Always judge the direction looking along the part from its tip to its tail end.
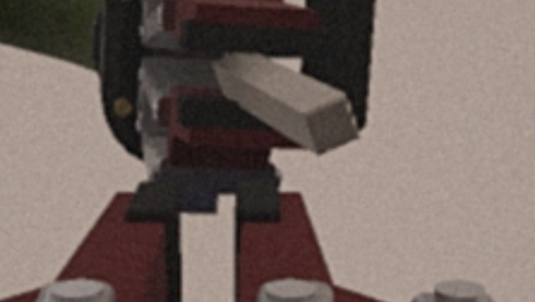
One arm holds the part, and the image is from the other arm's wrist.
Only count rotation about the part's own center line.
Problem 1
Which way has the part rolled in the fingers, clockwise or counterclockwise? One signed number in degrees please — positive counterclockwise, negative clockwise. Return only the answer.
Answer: 26
